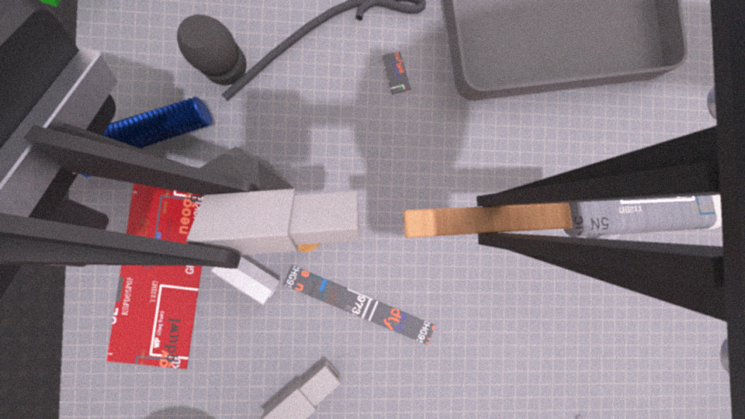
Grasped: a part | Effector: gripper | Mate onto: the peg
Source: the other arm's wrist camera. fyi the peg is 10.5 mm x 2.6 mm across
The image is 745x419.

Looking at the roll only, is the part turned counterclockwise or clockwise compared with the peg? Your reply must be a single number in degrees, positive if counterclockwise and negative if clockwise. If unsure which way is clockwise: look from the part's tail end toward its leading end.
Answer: +28
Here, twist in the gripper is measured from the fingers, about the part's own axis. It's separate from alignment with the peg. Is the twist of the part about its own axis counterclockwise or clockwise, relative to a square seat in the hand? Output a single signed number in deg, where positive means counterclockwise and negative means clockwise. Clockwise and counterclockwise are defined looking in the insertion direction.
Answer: +11
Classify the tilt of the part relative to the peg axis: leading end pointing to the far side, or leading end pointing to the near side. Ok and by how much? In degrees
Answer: near side, 9 deg
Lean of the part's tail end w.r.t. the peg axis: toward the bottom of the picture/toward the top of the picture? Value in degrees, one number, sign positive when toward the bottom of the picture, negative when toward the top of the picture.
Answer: +1
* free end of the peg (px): [404, 223]
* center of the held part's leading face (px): [358, 215]
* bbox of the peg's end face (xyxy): [402, 211, 405, 236]
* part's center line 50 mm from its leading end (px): [223, 224]
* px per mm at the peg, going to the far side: 0.7
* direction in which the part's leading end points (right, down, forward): [1.00, -0.07, -0.01]
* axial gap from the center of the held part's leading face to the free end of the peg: 17 mm
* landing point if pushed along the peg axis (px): [403, 213]
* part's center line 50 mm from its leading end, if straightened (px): [212, 221]
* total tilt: 9 deg
